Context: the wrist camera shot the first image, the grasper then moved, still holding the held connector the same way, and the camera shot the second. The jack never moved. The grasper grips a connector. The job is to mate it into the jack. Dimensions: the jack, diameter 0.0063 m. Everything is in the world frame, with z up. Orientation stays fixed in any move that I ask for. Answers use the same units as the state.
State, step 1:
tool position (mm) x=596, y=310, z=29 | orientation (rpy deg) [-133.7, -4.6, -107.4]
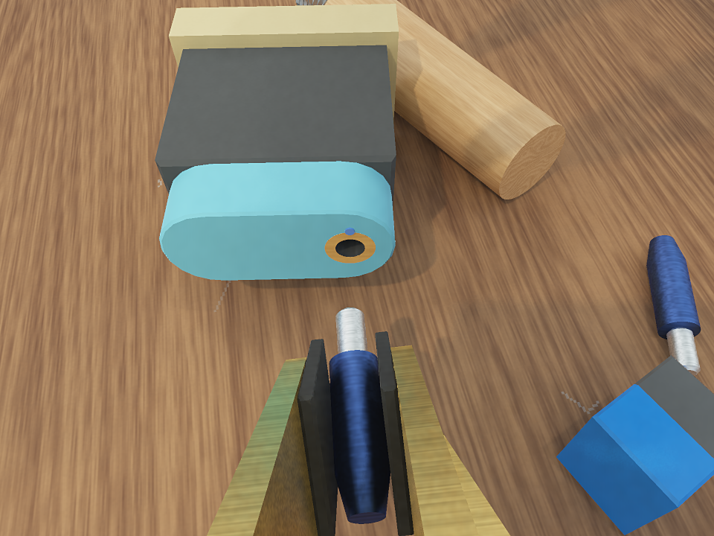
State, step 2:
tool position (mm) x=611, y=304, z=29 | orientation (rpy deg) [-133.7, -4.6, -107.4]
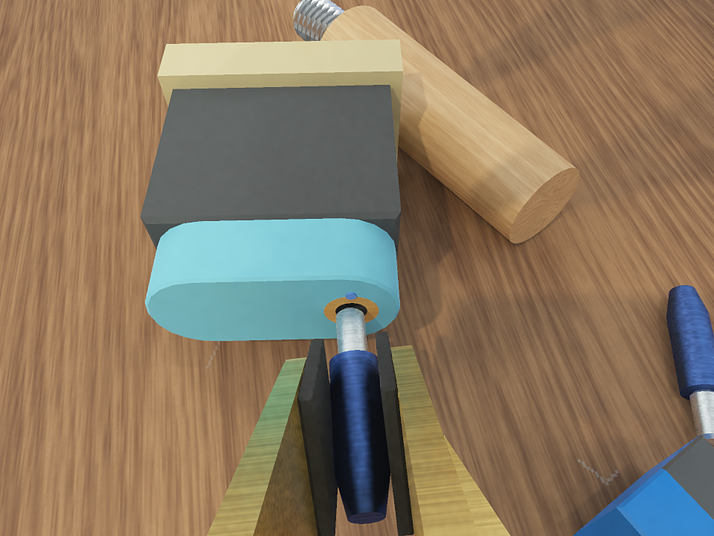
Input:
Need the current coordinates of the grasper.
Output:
x=611, y=304, z=29
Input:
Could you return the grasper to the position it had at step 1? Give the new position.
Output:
x=596, y=310, z=29
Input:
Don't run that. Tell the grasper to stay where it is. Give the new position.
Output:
x=611, y=304, z=29
